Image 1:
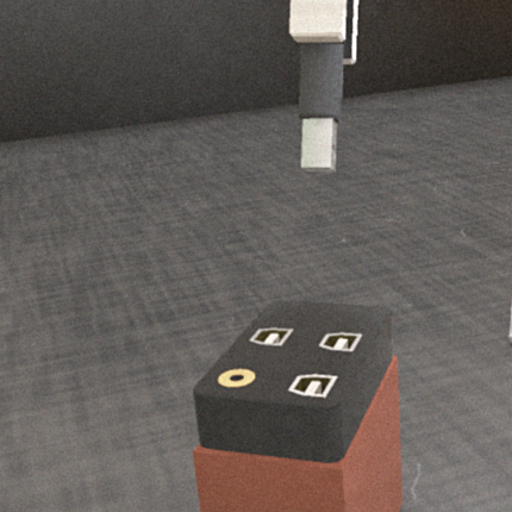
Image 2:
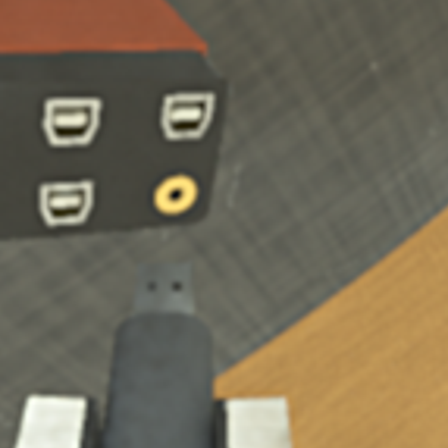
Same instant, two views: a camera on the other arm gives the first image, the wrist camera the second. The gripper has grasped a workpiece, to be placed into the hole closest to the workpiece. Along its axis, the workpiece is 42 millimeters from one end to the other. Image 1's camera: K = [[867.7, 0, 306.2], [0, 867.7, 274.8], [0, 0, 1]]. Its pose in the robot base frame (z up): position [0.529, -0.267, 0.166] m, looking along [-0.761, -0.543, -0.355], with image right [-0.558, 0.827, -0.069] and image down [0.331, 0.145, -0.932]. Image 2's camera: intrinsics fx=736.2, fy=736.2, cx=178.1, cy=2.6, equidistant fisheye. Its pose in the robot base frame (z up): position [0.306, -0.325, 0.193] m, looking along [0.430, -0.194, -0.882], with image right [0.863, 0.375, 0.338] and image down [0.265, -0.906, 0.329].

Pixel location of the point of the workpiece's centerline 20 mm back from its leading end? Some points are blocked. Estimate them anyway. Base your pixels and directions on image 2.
x=161, y=379
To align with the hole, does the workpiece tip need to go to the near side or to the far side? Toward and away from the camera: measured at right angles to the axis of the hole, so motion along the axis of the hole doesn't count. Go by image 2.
near side
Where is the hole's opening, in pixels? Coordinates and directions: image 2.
x=71, y=122
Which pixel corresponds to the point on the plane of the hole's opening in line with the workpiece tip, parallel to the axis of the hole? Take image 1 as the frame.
x=329, y=347
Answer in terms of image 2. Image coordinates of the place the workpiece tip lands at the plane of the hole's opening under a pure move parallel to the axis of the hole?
x=89, y=128
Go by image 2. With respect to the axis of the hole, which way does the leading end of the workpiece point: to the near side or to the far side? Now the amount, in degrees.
9 degrees to the far side
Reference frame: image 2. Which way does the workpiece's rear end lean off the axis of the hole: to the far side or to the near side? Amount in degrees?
9 degrees to the near side
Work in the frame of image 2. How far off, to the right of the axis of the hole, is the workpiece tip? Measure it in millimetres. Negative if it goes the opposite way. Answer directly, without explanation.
2.6
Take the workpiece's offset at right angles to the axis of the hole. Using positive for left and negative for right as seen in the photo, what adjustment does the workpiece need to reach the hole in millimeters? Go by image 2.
+2.6 mm
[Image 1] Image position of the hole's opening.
x=340, y=341
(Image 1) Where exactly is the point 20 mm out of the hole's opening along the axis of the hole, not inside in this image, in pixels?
x=335, y=270
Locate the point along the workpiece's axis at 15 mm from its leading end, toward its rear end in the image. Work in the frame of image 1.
x=320, y=107
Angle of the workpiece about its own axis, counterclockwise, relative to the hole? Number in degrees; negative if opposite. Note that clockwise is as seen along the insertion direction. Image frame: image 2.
9
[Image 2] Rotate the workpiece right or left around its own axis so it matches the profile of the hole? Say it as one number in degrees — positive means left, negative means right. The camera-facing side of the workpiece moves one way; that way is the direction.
-9
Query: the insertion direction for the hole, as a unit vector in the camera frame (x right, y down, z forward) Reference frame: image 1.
[0.07, 0.93, 0.36]
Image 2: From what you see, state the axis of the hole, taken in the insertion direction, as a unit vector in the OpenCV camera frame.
[-0.34, -0.33, 0.88]
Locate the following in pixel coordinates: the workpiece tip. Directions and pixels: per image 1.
x=318, y=170
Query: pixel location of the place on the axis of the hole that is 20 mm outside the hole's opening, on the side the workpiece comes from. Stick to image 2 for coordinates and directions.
x=96, y=175
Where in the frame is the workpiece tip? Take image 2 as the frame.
x=166, y=280
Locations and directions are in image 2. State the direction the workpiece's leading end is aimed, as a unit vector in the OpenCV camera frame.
[0.02, -0.31, 0.95]
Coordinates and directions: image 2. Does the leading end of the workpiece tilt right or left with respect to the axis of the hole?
right
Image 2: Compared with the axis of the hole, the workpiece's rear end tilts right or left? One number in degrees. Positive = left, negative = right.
19
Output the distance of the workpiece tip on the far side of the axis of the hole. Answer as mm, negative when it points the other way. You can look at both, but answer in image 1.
-3.0
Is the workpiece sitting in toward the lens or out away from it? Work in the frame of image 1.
in
